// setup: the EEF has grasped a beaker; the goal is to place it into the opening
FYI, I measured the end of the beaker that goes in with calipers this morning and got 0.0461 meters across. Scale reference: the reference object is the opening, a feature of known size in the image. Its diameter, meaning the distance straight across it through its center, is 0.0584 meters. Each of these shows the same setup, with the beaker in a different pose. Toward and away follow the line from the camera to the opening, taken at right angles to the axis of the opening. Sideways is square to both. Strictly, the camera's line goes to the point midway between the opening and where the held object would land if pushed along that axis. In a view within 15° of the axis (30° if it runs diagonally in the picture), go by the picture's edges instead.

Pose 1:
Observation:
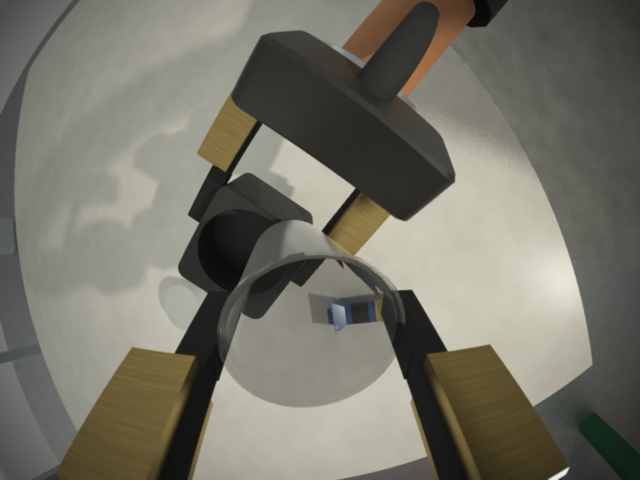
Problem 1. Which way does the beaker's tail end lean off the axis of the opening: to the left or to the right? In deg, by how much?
right, 5.6 degrees
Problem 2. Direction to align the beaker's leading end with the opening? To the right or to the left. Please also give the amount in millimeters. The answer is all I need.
left, 29.9 mm
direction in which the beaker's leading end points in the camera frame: [-0.16, -0.26, 0.95]

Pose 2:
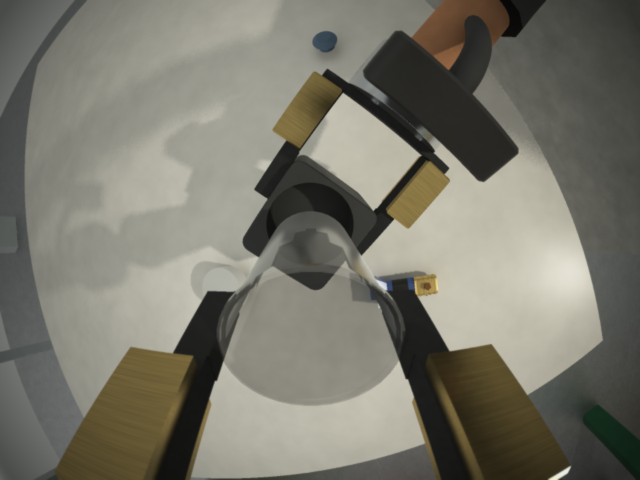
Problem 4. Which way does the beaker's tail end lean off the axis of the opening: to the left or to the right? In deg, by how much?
0.0 degrees
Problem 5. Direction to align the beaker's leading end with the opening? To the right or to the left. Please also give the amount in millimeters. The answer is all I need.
left, 0.1 mm
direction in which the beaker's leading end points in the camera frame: [-0.02, -0.36, 0.93]

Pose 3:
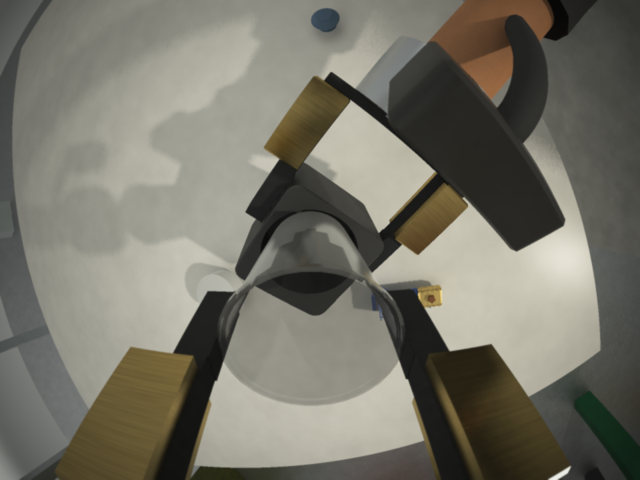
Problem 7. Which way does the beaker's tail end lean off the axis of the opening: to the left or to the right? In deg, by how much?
left, 0.4 degrees
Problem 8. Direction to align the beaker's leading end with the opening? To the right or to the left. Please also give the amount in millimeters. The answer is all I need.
left, 0.6 mm
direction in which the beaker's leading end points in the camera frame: [-0.02, -0.36, 0.93]

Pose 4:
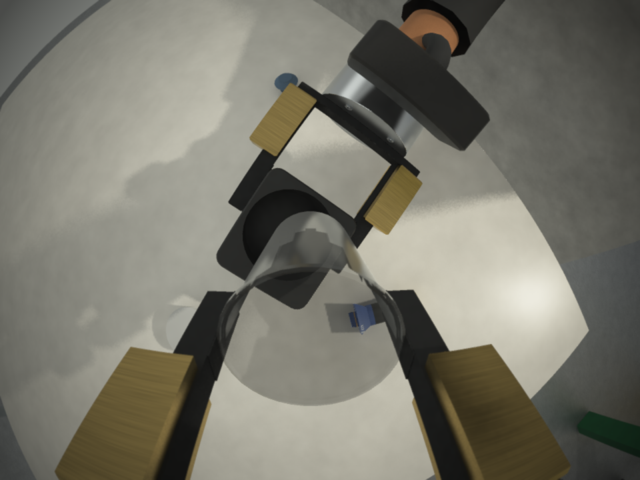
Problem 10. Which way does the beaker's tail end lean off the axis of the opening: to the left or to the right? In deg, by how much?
left, 10.0 degrees
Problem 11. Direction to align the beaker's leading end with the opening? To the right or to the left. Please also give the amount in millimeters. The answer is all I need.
left, 10.2 mm
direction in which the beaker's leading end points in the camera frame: [-0.02, -0.36, 0.93]

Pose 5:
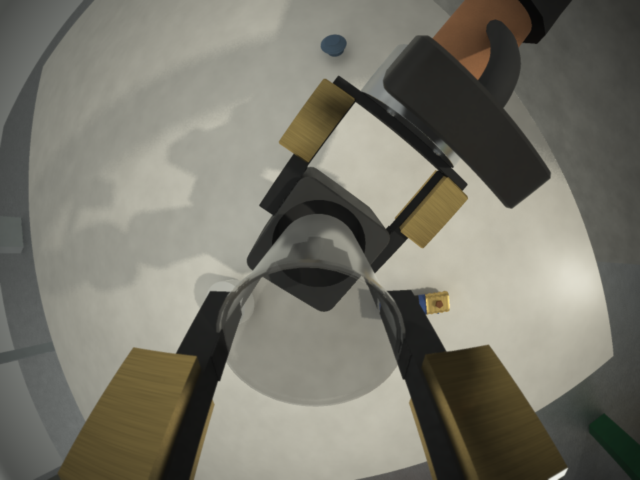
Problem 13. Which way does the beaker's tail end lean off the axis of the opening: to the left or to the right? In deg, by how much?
left, 2.1 degrees
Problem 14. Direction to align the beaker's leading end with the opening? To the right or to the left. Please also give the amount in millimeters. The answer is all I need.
right, 0.5 mm
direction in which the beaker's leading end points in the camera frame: [0.04, -0.33, 0.94]

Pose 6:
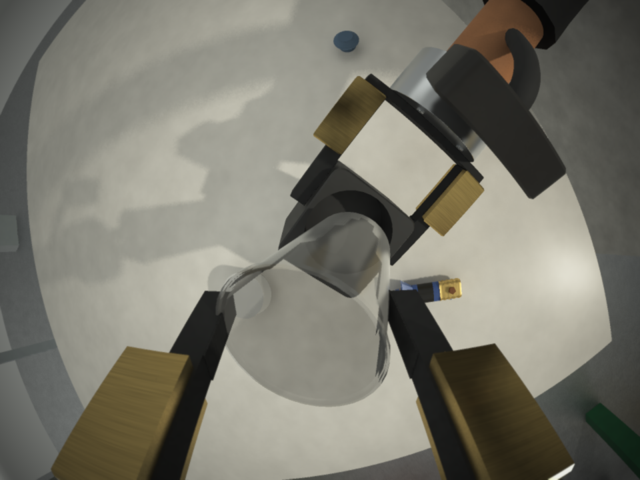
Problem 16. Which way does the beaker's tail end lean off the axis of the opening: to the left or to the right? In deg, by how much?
left, 18.4 degrees
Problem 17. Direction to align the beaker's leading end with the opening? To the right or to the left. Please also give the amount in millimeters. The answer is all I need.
right, 3.2 mm
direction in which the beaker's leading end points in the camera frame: [0.32, -0.35, 0.88]

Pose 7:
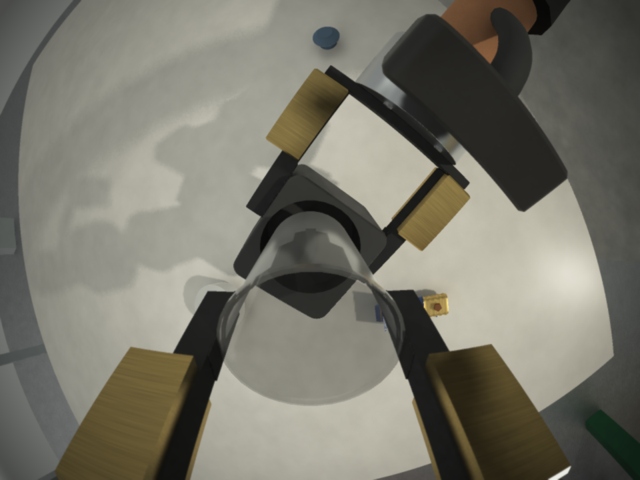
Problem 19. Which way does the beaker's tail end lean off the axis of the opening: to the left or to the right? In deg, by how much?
0.0 degrees
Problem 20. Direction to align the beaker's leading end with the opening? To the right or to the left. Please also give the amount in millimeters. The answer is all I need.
0.0 mm
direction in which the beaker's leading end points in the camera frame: [-0.02, -0.36, 0.93]

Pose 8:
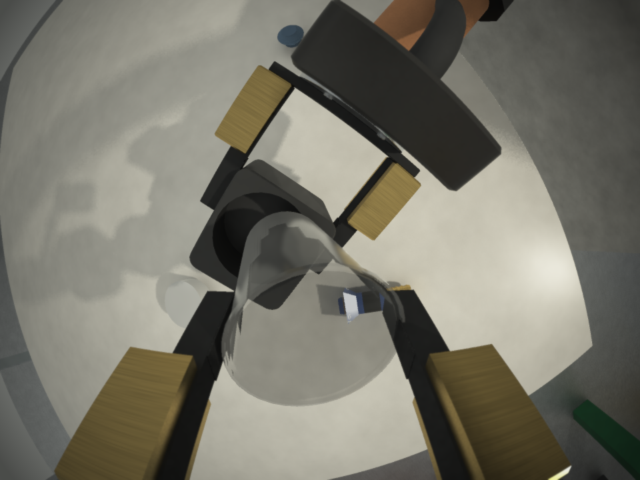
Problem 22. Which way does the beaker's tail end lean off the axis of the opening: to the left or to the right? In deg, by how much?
right, 8.1 degrees
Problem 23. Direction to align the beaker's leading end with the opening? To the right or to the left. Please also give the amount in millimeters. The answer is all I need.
left, 15.1 mm
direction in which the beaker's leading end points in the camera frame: [-0.22, -0.35, 0.91]
